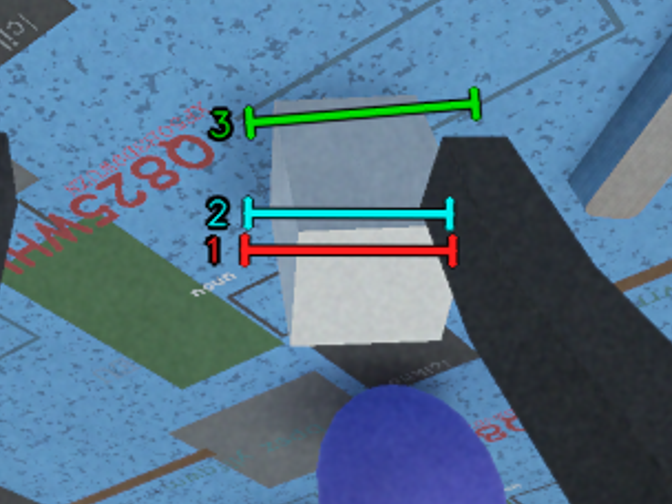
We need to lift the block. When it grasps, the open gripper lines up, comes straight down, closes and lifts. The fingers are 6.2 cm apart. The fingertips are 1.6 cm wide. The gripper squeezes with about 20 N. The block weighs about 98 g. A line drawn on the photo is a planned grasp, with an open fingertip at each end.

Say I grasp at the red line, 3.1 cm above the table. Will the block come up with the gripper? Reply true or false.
true
